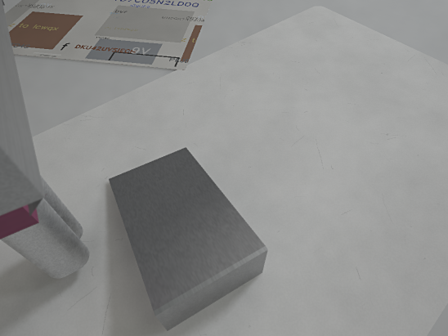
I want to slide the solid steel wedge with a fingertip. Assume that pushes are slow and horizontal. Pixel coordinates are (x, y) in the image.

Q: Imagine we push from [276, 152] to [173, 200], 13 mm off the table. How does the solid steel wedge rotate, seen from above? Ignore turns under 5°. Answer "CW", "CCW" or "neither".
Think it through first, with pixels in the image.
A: In the image, it goes mostly left.
The center of mass is at [186, 233].
The push's line passes above the center of mass.
Pushing left, above the center of mass, turns it counterclockwise.
Answer: CCW
